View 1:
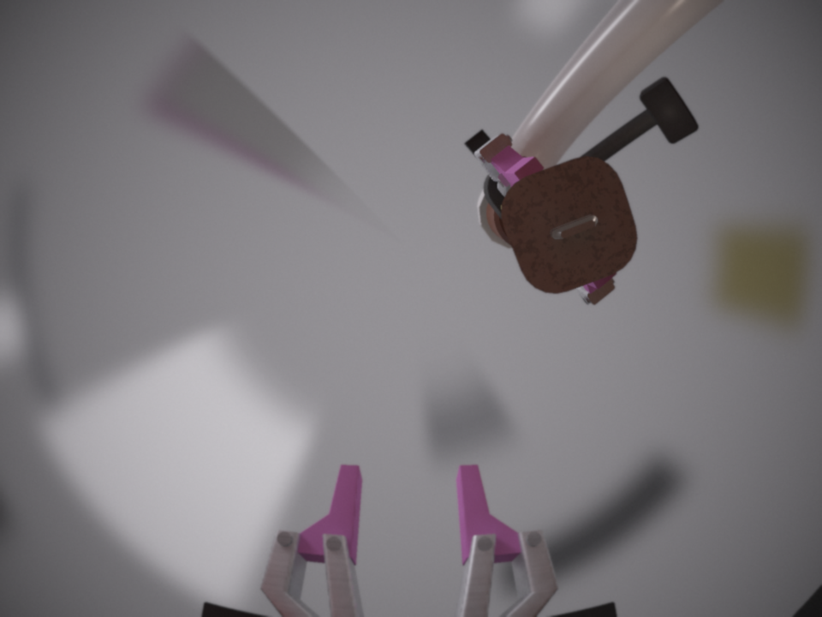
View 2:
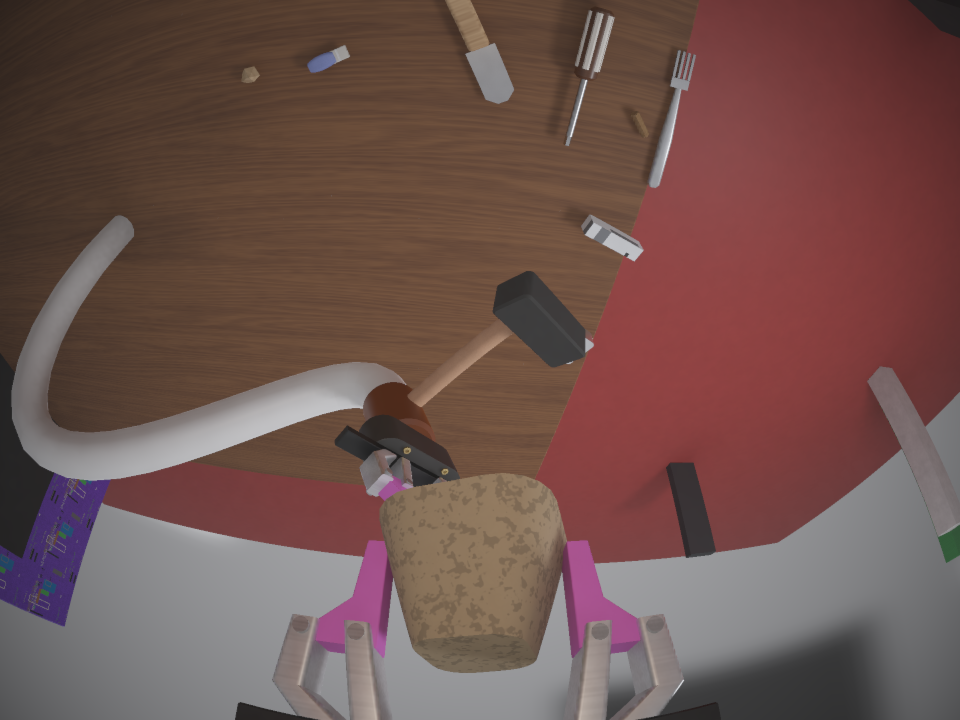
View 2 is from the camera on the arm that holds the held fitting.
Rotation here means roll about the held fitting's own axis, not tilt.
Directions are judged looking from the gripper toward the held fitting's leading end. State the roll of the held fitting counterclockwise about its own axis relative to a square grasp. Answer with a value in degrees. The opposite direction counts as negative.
16

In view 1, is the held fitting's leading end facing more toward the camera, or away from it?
Toward
